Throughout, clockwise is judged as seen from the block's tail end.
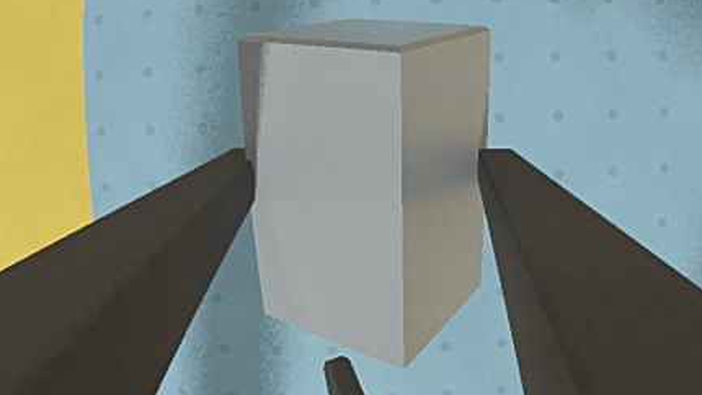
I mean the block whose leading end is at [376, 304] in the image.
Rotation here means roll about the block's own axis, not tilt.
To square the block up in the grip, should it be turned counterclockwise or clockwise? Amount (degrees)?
30° counterclockwise
